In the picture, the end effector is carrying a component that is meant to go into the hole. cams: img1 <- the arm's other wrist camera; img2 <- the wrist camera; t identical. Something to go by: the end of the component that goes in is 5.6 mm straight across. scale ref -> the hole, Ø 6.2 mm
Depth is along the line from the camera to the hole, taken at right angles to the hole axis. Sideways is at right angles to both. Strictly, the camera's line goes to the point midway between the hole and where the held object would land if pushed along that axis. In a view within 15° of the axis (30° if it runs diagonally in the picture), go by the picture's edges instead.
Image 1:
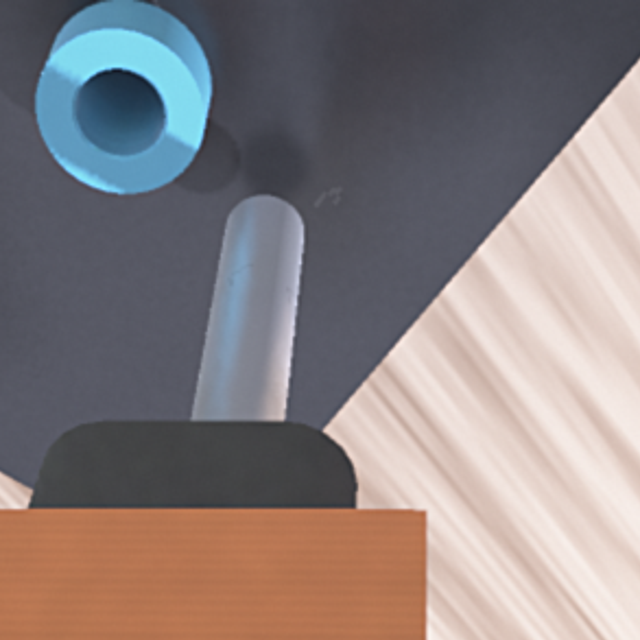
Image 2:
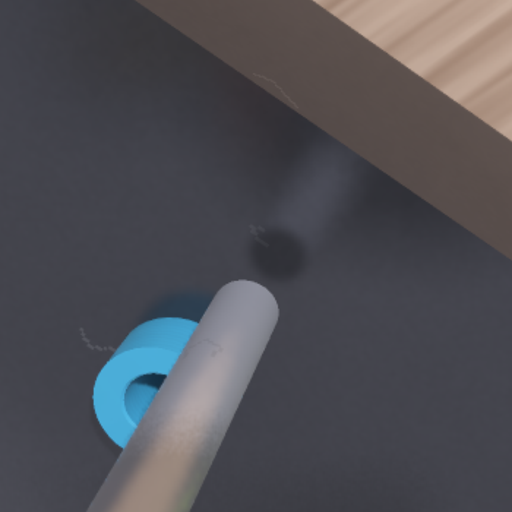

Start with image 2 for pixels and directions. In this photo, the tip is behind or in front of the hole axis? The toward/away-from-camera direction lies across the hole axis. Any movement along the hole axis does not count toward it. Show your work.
Image 2: tip at (245, 310), hole at (157, 405)
Image 1: tip at (265, 231), hole at (120, 114)
Let g be the gap along the axis, d the offset away from image 2's camera, and s the offset to the right in image 2
s ≈ 2.1 mm
In image 2 it looks -10.0 mm out along the axis: 0.61 g + 0.79 d - 0.01 s = -10.0
In image 1 it looks 12.1 mm across the axis (right is positive): -0.98 d - 0.19 s = 12.1
Solving: g = 0.2 mm, d = -12.8 mm
So: In front
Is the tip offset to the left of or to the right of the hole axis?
Right
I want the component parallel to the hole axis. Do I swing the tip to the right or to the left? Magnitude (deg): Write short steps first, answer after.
Tip at (245, 310)
20 mm back along its center line: (170, 453)
If it were straight, that would be at (163, 450)
The difference has a component of 7.4 px to the right
At about 15.06 px/mm, that's 7.4 / 15.06 = 0.5 mm
Its tail end leans asin(0.5 / 20) = 1° that way, so its tip points to the left
So: Right, 1 deg
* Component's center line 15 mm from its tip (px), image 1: (249, 343)
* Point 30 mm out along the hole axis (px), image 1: (51, 339)
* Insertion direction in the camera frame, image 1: [0.04, -0.66, 0.75]
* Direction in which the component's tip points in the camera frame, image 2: [0.05, -0.33, 0.94]
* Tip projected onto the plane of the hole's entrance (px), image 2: (246, 309)
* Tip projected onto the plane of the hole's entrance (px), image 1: (265, 230)
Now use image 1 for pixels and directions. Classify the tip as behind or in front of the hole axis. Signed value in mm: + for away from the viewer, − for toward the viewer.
5.9
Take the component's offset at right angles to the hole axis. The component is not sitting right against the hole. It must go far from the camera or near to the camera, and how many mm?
Near to the camera, by 5.9 mm.
